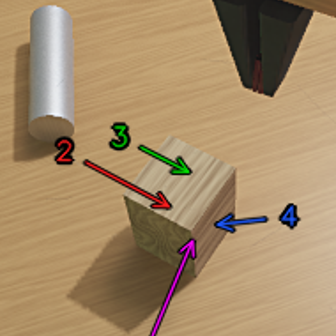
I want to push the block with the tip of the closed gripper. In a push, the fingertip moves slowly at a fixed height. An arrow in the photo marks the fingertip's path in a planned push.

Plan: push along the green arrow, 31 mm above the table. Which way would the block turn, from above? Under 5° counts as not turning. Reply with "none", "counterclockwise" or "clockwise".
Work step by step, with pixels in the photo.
The push goes from (140, 147) to (188, 171).
In the photo, it goes mostly right.
The center of mass is at (183, 208). Projected to the push's height, it's at (182, 202).
The push's line passes above the center of mass.
Pushing right, above the center of mass, turns it clockwise.
Answer: clockwise
